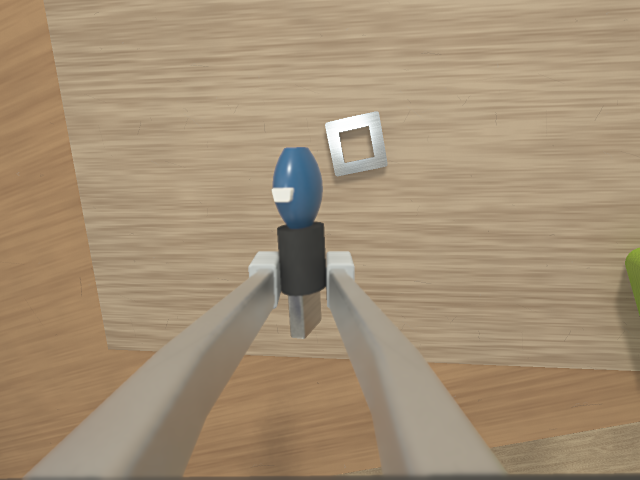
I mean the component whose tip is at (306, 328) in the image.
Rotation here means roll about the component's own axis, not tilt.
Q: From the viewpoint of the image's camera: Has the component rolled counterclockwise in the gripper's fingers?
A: No

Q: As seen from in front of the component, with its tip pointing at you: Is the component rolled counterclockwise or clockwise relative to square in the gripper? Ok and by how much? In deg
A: 19.6° counterclockwise

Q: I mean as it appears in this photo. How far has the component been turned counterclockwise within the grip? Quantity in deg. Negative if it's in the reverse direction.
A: -19.6

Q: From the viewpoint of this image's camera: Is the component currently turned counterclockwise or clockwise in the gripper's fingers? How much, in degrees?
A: 19.6° clockwise
